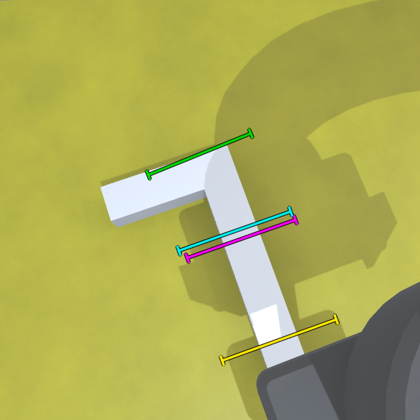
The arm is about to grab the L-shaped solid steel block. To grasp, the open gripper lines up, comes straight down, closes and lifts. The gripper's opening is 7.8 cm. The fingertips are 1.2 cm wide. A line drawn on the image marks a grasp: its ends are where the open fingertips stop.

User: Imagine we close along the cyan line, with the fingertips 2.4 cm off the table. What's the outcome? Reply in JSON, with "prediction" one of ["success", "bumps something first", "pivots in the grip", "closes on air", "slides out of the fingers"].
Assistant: {"prediction": "closes on air"}
